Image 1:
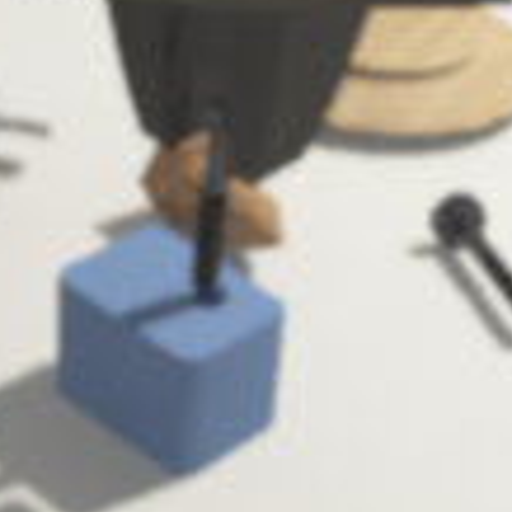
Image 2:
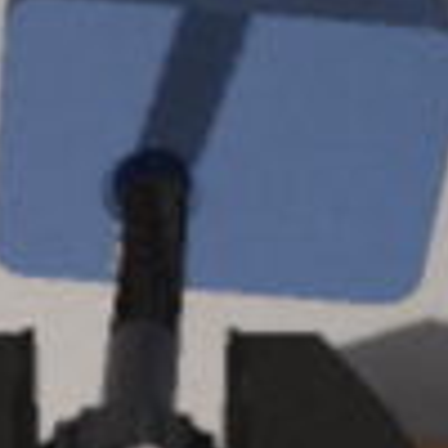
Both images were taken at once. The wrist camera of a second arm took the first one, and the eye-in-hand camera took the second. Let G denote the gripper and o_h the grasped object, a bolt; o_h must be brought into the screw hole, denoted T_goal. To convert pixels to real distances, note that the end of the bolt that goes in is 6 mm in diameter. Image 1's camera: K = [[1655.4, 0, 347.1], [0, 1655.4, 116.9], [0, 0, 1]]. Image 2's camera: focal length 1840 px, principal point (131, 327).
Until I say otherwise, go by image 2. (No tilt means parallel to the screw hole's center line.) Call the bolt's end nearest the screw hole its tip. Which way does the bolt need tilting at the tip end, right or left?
Left
